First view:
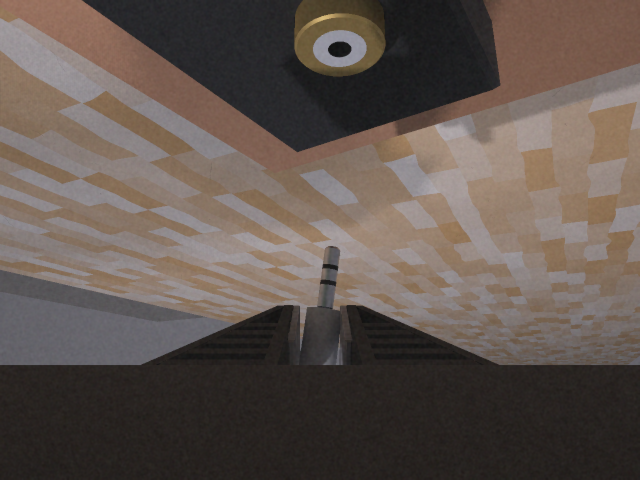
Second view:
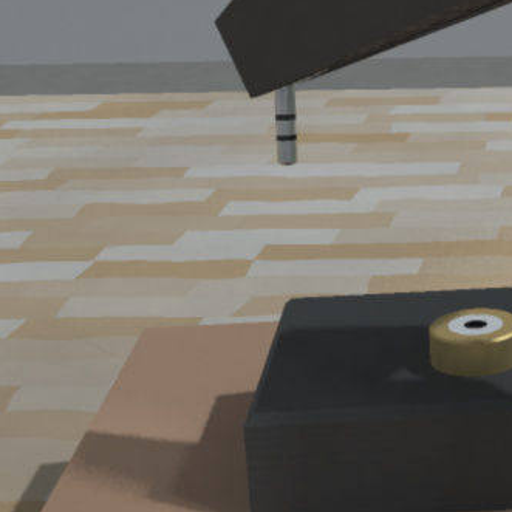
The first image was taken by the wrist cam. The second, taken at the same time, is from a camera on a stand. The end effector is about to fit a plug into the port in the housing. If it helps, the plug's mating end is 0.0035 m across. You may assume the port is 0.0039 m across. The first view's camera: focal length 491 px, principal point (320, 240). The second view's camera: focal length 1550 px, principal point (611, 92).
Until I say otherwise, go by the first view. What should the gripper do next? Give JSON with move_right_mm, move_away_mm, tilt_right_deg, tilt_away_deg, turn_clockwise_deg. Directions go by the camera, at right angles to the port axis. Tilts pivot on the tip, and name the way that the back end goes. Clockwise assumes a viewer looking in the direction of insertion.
{"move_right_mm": 1.7, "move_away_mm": -37.1, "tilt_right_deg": 8, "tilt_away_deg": -4, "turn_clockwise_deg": 0}

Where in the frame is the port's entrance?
(339, 49)

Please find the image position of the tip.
(332, 247)

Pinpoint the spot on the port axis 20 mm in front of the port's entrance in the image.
(341, 157)

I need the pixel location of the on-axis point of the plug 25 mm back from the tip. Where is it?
(317, 361)

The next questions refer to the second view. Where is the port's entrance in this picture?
(475, 324)

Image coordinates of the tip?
(287, 164)

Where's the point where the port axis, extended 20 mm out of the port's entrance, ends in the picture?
(470, 207)

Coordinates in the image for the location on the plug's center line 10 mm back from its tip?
(285, 106)

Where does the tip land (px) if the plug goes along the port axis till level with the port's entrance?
(297, 290)

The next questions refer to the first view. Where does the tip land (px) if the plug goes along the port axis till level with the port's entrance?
(332, 155)
